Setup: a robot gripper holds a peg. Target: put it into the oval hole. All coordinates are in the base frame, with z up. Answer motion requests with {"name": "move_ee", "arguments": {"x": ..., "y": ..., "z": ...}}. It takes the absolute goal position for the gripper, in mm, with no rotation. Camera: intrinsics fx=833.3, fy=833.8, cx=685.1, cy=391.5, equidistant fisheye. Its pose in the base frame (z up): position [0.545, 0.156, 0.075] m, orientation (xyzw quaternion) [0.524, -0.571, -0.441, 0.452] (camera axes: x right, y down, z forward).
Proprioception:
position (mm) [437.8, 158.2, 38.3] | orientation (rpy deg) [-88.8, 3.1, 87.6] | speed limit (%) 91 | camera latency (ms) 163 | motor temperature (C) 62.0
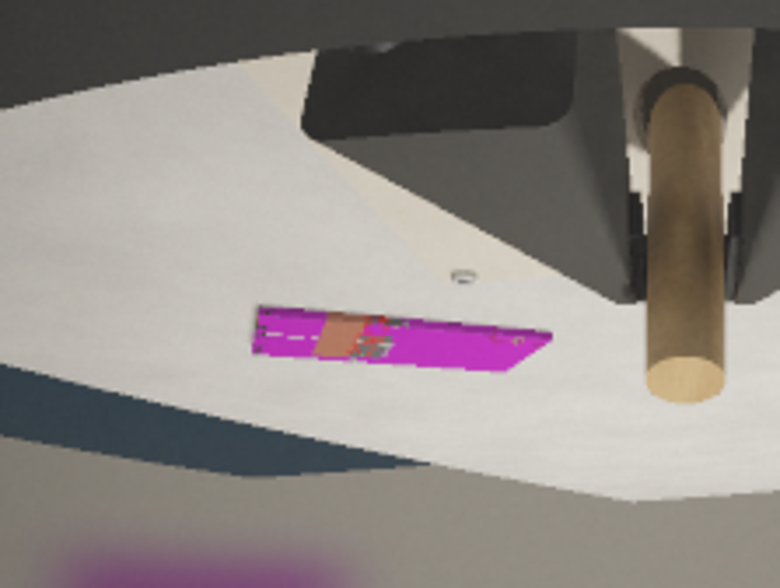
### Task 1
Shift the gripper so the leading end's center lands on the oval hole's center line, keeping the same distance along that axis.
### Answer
{"name": "move_ee", "arguments": {"x": 440.0, "y": 158.7, "z": 38.3}}
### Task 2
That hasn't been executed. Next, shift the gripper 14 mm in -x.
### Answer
{"name": "move_ee", "arguments": {"x": 423.8, "y": 158.2, "z": 38.3}}
